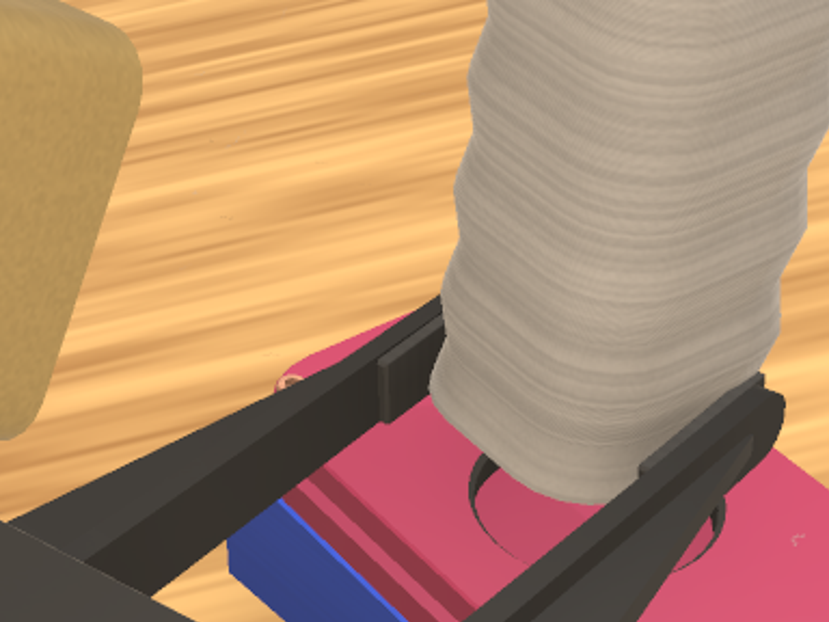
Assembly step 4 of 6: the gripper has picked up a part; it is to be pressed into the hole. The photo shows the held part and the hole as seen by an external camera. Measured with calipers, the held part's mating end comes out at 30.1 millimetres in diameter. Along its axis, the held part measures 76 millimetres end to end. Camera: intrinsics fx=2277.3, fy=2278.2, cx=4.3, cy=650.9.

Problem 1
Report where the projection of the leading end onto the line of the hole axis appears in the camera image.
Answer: (600, 469)

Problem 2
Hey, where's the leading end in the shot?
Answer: (581, 448)

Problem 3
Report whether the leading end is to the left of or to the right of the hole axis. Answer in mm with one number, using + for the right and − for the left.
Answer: -2.8

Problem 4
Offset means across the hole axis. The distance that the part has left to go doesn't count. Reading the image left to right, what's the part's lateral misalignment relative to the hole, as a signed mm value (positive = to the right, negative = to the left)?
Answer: -2.8 mm

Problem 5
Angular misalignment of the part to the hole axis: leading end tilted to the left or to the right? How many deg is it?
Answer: left, 1 deg

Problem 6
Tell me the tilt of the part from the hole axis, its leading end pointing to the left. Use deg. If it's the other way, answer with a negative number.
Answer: 1

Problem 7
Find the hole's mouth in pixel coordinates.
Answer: (596, 496)

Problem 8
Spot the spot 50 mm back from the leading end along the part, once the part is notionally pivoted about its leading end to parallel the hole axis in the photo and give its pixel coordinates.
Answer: (636, 116)

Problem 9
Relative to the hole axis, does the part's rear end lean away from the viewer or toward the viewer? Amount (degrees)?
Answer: away, 1 deg

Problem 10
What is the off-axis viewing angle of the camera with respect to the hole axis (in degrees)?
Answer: 49 deg

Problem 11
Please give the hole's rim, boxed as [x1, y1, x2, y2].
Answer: [474, 419, 718, 578]

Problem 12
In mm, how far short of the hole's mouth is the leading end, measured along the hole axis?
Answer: 4.6 mm

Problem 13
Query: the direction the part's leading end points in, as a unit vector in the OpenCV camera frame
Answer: [0.03, 0.71, 0.71]

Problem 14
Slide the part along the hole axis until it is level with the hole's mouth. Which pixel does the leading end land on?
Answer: (577, 474)

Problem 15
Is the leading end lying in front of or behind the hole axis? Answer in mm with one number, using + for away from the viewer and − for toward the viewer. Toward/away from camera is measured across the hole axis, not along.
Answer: 3.7

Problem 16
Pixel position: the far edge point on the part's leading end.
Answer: (590, 396)

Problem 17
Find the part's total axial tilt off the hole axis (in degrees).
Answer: 1 deg
